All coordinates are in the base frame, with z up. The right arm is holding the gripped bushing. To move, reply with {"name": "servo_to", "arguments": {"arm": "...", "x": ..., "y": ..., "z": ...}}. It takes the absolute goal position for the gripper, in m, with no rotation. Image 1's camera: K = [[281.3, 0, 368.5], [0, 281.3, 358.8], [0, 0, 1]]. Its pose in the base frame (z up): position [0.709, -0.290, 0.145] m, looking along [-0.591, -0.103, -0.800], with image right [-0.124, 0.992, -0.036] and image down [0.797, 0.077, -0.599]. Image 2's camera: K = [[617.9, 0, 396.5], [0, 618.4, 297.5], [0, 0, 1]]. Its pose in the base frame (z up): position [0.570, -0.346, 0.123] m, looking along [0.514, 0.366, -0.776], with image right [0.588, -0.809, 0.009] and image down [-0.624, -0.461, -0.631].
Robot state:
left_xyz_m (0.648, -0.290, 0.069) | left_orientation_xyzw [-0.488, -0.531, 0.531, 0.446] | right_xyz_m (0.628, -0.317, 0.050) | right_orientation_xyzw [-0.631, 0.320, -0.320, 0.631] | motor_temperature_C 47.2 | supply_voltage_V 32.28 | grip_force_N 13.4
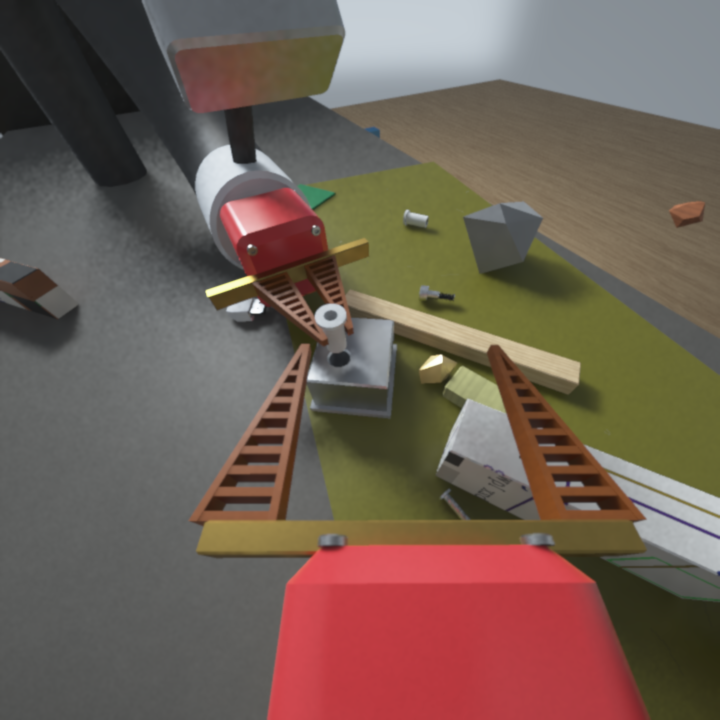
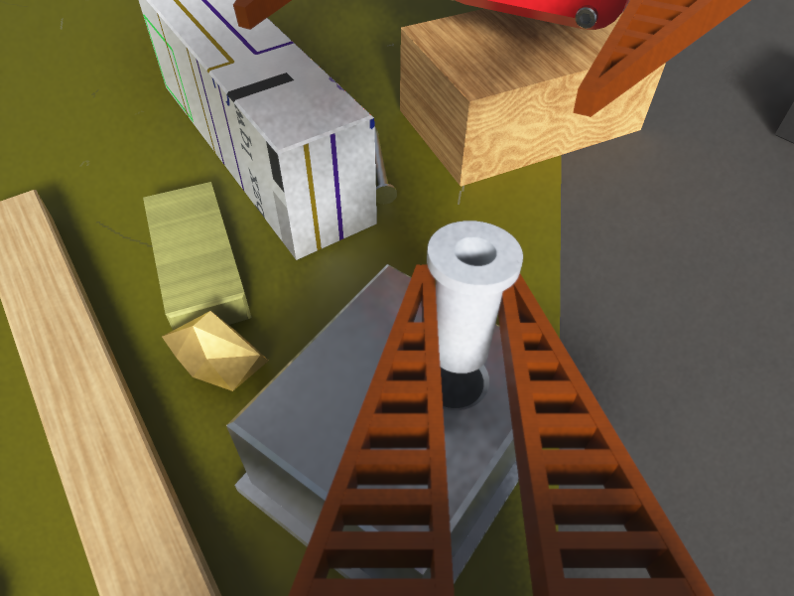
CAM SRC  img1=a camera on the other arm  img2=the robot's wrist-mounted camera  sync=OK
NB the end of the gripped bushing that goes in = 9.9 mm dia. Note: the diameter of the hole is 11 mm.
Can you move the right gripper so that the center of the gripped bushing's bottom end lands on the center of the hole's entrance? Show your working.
Now at (0.628, -0.317, 0.050)
Move by (0.000, 0.000, -0.010)
x: 0.628 + 0.000 = 0.628
y: -0.317 + 0.000 = -0.317
z: 0.050 - 0.010 = 0.040
Final answer: {"name": "servo_to", "arguments": {"arm": "right", "x": 0.628, "y": -0.317, "z": 0.040}}
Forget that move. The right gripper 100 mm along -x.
{"name": "servo_to", "arguments": {"arm": "right", "x": 0.528, "y": -0.317, "z": 0.050}}
